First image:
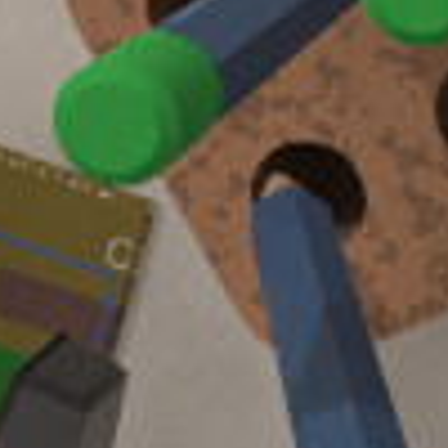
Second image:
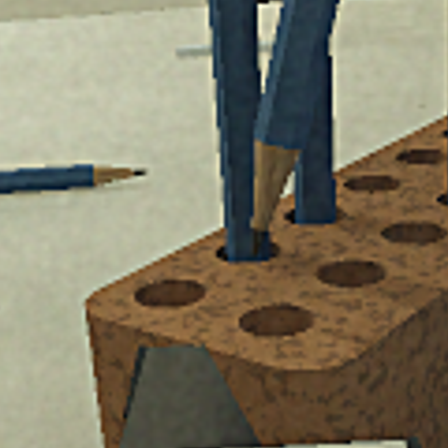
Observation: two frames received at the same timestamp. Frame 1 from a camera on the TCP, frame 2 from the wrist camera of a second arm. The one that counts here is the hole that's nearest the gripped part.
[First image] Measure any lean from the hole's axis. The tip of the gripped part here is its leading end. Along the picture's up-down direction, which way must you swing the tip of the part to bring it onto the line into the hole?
Downward
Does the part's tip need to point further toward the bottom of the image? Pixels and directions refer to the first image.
Yes
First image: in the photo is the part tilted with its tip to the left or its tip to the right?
left
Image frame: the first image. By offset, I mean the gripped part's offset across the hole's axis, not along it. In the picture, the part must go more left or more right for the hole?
More right
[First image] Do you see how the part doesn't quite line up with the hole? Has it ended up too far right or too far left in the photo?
It's ended up too far left.
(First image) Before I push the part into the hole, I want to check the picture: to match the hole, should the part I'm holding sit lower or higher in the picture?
lower
